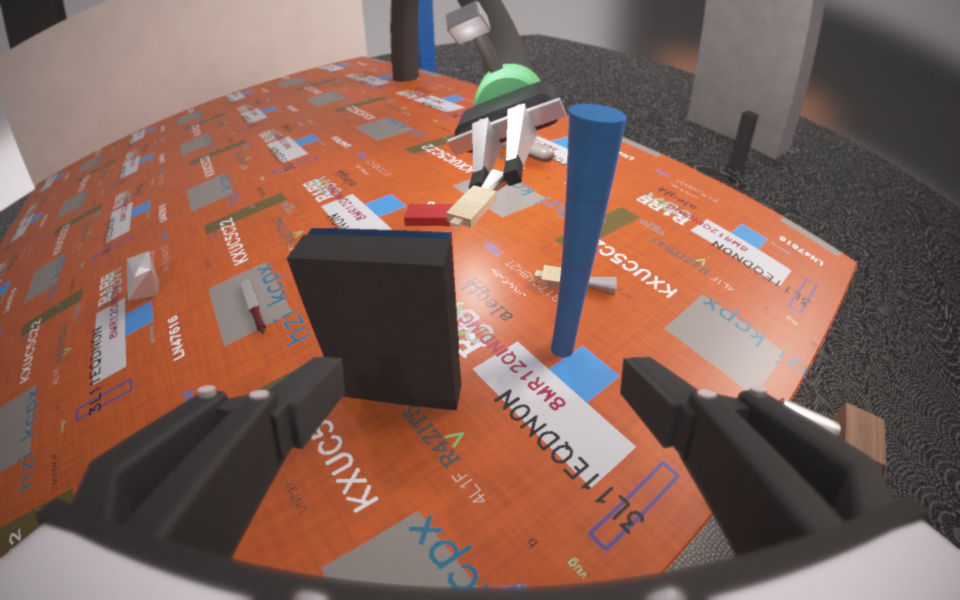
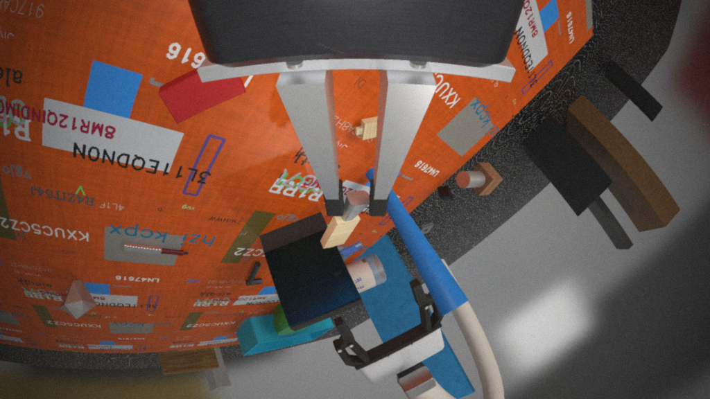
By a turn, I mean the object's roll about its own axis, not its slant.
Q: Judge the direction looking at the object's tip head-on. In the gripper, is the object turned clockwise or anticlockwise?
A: Clockwise

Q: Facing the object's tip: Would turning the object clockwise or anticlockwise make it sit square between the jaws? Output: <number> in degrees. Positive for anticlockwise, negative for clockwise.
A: 25

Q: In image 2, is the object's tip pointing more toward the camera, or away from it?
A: Away

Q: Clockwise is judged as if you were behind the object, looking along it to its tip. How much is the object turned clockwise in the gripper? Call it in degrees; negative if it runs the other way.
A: -25

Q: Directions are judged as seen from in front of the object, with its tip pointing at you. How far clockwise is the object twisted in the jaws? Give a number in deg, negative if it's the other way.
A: 25
